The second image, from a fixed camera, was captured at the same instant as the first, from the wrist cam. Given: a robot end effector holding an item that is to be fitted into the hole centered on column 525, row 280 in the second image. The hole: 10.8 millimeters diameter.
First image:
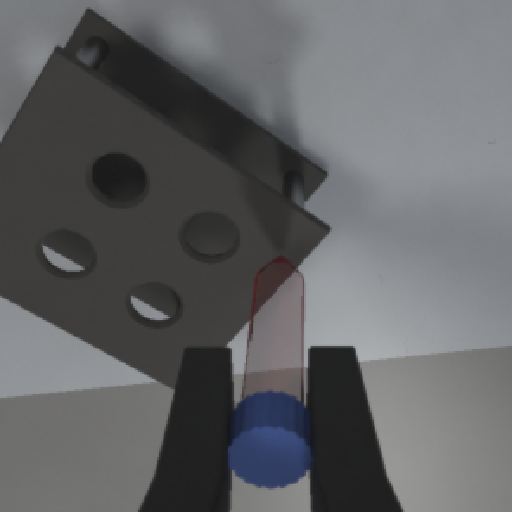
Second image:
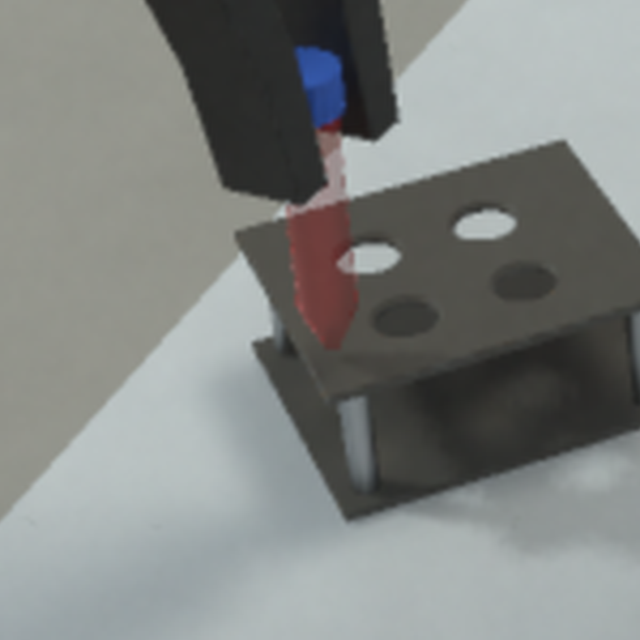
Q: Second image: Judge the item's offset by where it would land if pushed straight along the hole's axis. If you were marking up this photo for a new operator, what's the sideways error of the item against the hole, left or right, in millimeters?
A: Left, 33 mm
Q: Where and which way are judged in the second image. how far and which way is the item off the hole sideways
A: 33 mm left
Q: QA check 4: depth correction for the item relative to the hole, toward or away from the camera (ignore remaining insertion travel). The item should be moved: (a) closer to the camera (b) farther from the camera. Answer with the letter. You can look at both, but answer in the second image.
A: b
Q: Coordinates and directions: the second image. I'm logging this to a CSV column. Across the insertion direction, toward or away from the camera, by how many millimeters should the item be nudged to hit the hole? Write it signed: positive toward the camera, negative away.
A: -14
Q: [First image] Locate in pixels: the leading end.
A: [280, 260]
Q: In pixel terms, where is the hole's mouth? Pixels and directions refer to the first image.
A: [117, 180]
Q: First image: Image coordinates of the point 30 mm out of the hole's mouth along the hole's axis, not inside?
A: [81, 266]
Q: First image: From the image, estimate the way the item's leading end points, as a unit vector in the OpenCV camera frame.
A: [0.04, -0.53, 0.85]
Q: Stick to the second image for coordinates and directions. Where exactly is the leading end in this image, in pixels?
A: [333, 346]
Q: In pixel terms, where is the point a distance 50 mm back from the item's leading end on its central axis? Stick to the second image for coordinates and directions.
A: [303, 92]
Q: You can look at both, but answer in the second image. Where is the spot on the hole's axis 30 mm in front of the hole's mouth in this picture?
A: [507, 132]
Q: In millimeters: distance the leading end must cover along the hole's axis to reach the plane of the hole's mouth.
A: 2 mm
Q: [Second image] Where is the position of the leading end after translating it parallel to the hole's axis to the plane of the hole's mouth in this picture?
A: [334, 355]
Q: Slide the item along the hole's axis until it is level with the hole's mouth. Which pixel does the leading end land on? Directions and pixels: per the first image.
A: [281, 255]
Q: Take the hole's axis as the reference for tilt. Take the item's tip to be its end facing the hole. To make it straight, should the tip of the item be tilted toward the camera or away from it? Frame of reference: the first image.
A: The tip should be tilted 2° toward the camera.
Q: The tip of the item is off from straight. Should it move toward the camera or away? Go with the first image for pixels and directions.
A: toward
